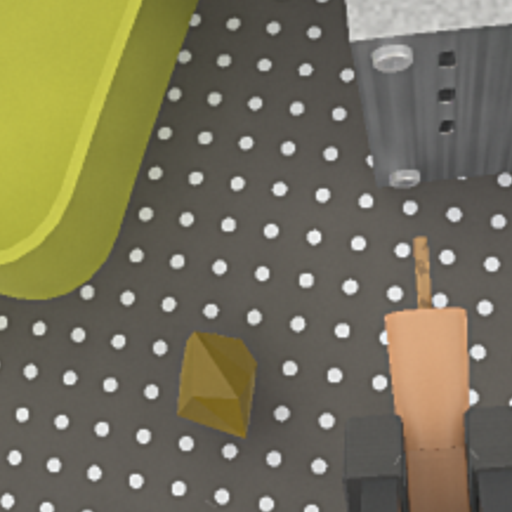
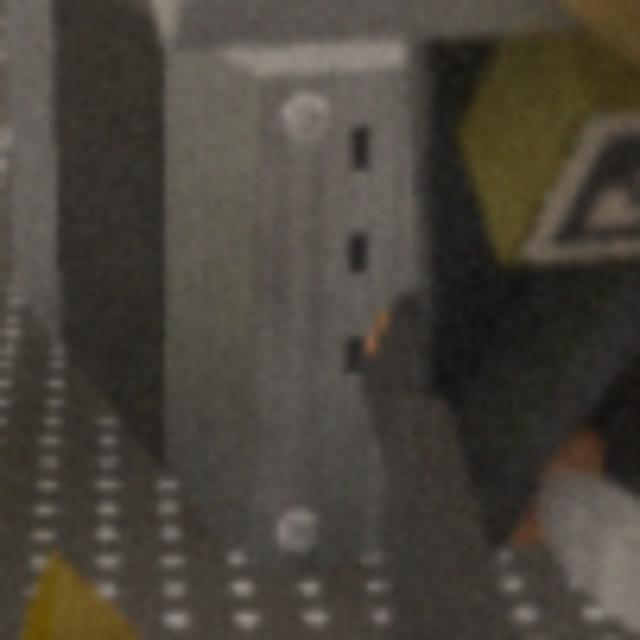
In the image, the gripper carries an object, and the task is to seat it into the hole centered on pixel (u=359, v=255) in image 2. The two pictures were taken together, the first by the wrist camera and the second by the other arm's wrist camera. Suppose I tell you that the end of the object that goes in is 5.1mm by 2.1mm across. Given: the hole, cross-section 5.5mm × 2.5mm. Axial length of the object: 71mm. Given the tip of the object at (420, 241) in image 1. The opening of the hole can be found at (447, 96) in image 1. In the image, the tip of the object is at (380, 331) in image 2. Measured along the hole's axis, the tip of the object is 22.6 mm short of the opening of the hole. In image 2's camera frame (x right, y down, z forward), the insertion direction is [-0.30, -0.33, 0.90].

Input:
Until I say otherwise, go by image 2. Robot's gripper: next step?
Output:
Swing the object's tail end 3 degrees to the right, pivoting on its tip. Shift the object 6.8 mm to the right and 2.1 mm toward the top of the picture. Then push it straight in.

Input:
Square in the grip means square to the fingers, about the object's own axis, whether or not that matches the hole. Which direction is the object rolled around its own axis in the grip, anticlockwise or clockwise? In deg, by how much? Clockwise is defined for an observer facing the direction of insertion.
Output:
Can't tell exactly from this view: somewhere between 8 degrees clockwise and 30 degrees anticlockwise. I'd look again from closer, or from another side.
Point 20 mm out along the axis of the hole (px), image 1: (462, 216)
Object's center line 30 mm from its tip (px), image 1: (434, 437)
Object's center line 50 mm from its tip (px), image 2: (575, 512)
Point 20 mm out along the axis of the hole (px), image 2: (427, 302)
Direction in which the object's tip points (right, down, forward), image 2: [-0.25, -0.36, 0.90]
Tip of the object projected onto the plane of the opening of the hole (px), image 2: (307, 276)
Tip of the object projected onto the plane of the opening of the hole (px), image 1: (404, 105)

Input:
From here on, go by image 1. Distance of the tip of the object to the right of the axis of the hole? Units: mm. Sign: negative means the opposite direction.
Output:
-6.9

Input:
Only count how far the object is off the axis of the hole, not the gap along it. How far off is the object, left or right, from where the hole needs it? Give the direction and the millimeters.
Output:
6.9 mm left
